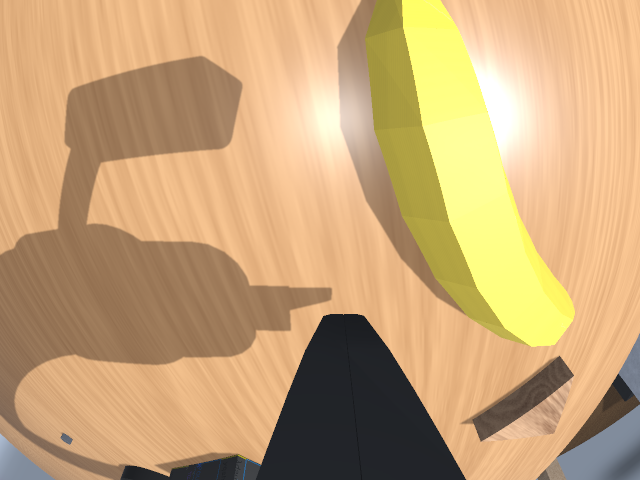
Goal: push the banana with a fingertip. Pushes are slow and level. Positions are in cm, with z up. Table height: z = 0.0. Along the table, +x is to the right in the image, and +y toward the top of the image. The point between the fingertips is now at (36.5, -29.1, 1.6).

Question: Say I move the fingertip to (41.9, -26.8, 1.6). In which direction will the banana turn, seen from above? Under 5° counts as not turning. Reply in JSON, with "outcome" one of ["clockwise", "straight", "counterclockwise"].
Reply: {"outcome": "counterclockwise"}

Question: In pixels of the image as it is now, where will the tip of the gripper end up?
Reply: (509, 252)

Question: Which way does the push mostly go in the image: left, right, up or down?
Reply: right

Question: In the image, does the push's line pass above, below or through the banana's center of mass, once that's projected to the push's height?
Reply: Below it

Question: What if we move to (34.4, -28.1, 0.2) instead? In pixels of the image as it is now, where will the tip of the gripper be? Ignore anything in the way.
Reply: (280, 271)

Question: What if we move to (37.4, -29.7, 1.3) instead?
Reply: (368, 325)
